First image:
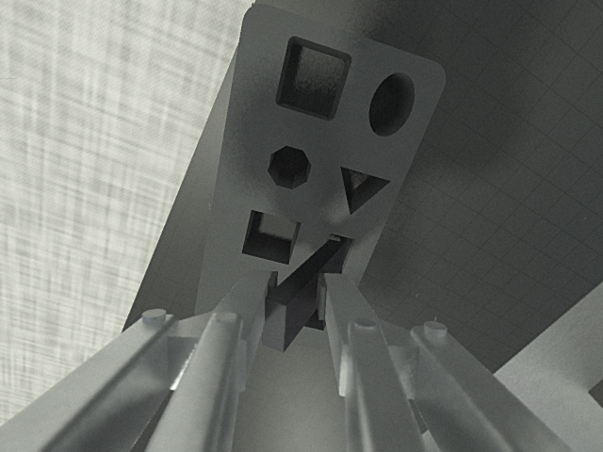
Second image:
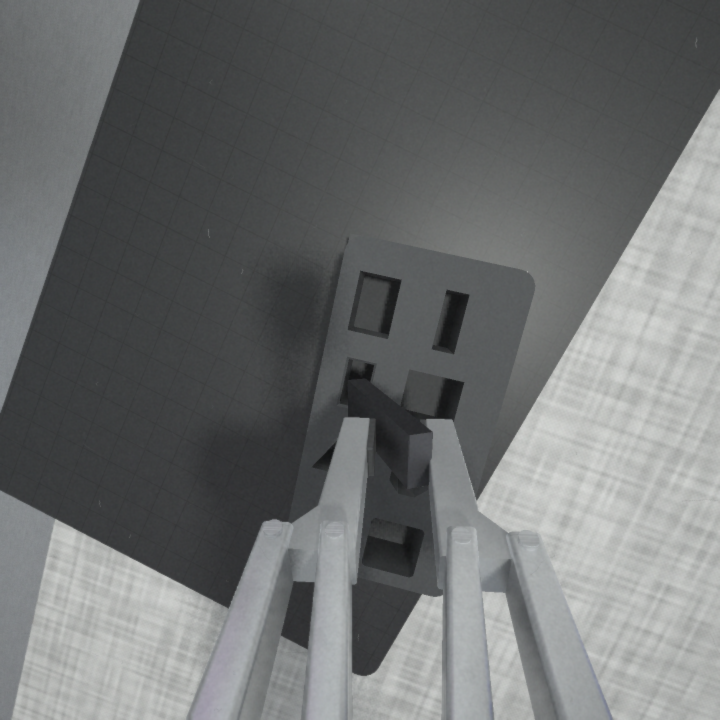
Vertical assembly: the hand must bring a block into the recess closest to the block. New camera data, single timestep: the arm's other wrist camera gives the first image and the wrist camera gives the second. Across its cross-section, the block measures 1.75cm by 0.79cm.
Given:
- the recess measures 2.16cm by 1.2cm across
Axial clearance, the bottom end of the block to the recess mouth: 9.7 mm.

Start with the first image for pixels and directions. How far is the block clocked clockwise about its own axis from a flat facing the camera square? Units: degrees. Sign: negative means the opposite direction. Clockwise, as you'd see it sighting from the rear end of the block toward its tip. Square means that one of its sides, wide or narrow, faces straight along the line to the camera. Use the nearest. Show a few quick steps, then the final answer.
Across its tip, its midline runs from [328, 255] to [343, 259]
Square to the camera, that would run from [329, 251] to [341, 262]
So it's rolled about 32° counterclockwise
Final answer: -32
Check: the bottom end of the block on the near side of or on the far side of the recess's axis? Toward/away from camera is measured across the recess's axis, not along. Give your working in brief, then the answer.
The first image: tip at [335, 257], recess at [335, 254]
The second image: tip at [356, 398], recess at [356, 384]
Let g be the gap along the axis, d the offset away from the first image's camera, and s the offset to the right in the first image
s ≈ -0.1 mm
In the first image it looks 1.2 mm out along the axis: 0.5 g + 0.87 d = 1.2
In the second image it looks 5.2 mm out along the axis: 0.22 g - 0.74 d + 0.63 s = 5.2
Solving: g = 9.7 mm, d = -4.2 mm
Final answer: near side
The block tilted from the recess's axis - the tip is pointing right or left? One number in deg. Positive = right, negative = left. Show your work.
Tip at [335, 257]
50 mm back along its center line: [289, 308]
If it were straight, that would be at [348, 331]
The difference has a component of 54.4 px left
At about 2.93 px/mm, that's 54.4 / 2.93 = 18.6 mm
Its rear end leans asin(18.6 / 50) = 22° that way, so its tip points right
Final answer: 22
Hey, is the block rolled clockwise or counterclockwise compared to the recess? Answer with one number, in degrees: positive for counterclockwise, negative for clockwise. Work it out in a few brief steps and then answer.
Across its tip, its midline runs from [328, 255] to [343, 259]
Matched to the recess, that would run from [328, 253] to [343, 260]
So it's rolled about 13° counterclockwise
Final answer: 13
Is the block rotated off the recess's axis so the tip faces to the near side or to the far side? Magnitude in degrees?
far side, 12°
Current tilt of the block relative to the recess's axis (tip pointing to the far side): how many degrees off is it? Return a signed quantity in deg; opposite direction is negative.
12
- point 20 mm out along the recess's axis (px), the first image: [339, 276]
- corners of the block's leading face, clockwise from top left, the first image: [329, 238], [345, 242], [341, 275], [326, 271]
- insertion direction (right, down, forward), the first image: [0.01, -0.43, 0.90]
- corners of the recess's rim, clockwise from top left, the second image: [348, 359], [374, 365], [363, 410], [338, 404]
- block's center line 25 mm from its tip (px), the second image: [377, 418]
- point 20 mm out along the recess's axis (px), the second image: [351, 394]
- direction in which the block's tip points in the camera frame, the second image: [-0.32, -0.22, 0.92]
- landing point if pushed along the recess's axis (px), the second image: [358, 393]
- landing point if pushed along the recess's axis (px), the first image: [334, 247]
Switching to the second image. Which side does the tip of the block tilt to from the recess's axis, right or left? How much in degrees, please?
left, 24°
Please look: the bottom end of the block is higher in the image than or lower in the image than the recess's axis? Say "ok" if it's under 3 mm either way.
lower
